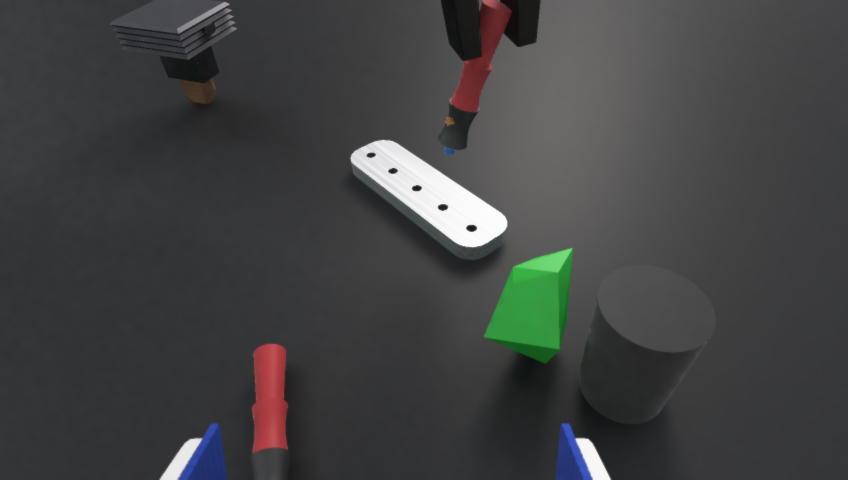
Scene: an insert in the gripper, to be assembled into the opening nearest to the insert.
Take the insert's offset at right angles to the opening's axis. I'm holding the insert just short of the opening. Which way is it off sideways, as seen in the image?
Right.
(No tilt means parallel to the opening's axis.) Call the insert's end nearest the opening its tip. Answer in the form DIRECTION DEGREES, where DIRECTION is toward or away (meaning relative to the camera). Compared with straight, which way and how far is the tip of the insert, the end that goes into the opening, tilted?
toward 4
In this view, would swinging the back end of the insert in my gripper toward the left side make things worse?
No
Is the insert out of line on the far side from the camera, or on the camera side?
On the far side from the camera, 2.3 mm.
